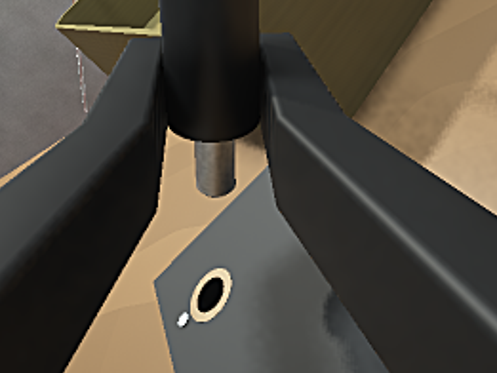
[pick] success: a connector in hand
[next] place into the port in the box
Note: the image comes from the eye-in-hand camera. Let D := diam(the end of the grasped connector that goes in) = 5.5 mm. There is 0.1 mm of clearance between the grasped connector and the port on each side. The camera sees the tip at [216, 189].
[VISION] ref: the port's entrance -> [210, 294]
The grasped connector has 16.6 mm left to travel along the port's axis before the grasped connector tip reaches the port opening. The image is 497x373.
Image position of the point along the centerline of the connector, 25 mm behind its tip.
[209, 18]
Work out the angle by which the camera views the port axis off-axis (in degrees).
54 degrees
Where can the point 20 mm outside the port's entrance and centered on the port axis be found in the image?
[121, 220]
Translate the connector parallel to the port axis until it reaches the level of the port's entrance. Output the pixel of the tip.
[289, 256]
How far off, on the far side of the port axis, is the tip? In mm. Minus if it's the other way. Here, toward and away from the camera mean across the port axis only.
-10.2
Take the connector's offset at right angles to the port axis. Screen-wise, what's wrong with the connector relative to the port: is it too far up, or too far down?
It's too far up on the screen.
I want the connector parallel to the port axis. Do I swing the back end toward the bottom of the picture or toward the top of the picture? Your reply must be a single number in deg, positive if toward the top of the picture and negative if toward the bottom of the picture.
-35
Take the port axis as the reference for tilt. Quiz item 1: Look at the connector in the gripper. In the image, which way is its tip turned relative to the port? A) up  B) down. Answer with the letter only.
B
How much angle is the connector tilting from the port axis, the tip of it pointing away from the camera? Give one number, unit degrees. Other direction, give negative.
19
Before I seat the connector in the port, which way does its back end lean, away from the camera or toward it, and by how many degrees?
Toward the camera, by 19 degrees.
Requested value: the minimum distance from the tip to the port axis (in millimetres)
15.5 mm
